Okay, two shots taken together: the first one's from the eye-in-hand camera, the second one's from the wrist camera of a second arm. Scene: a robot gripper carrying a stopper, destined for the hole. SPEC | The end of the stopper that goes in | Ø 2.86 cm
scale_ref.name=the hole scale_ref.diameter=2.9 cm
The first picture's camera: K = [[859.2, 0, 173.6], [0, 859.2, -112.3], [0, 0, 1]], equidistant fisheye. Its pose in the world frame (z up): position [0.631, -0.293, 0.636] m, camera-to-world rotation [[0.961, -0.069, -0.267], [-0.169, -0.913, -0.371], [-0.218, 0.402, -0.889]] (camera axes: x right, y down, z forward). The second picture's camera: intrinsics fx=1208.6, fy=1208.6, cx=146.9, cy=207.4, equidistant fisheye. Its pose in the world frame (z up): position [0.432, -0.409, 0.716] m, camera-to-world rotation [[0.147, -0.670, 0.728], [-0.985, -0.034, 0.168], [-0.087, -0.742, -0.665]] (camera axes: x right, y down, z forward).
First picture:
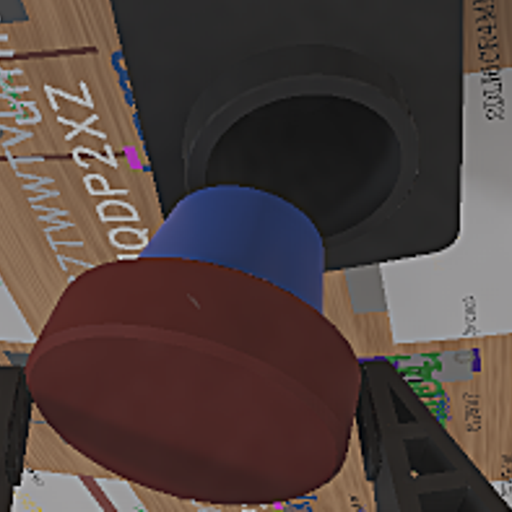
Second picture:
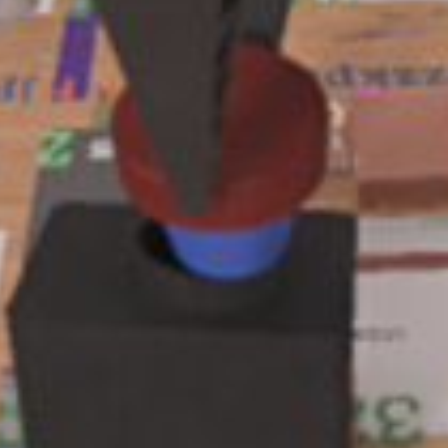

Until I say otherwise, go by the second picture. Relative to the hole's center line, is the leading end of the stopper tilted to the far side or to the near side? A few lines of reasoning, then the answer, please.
If it were straight, the stopper would be seen about 59° from end-on
It's seen about 43° from end-on
Its tail end leans 59 - 43 = 16° to the near side, so its leading end points to the far side
Answer: Far side
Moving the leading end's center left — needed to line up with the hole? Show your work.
Leading end at (231, 233), hole at (206, 234)
Gap along the axis ≈ 6.4 mm
Pushed straight in, it lands at (231, 261)
Its miss has a component of 24.3 px right
Scale that way ≈ 4.86 px/mm
Offset = 24.3 / 4.86 = 5.0 mm
Answer: Yes
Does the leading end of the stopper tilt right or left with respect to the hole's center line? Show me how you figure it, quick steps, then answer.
Leading end at (231, 233)
20 mm back along its center line: (224, 161)
If it were straight, that would be at (228, 144)
The difference has a component of 5.6 px left
At about 5.28 px/mm, that's 5.6 / 5.28 = 1.1 mm
Its tail end leans asin(1.1 / 20) = 3° that way, so its leading end points right
Answer: Right
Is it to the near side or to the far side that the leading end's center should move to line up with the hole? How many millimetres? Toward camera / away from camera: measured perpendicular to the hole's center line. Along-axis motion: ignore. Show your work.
The second picture: leading end at (231, 233), hole at (206, 234)
The first picture: leading end at (244, 243), hole at (304, 173)
Let g be the gap along the axis, d the offset away from the second picture's camera, and s the offset to the right in the second picture
s ≈ 5.0 mm
In the second picture it looks 0.0 mm out along the axis: 0.86 g + 0.51 d - 0.01 s = 0.0
In the first picture it looks -10.2 mm across the axis (right is positive): 1.0 d + 0.08 s = -10.2
Solving: g = 6.3 mm, d = -10.6 mm
Answer: 10.6 mm to the far side
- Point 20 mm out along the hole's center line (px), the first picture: (322, 273)
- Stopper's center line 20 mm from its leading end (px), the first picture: (207, 350)
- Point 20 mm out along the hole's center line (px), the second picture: (203, 149)
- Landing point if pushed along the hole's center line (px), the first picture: (242, 213)
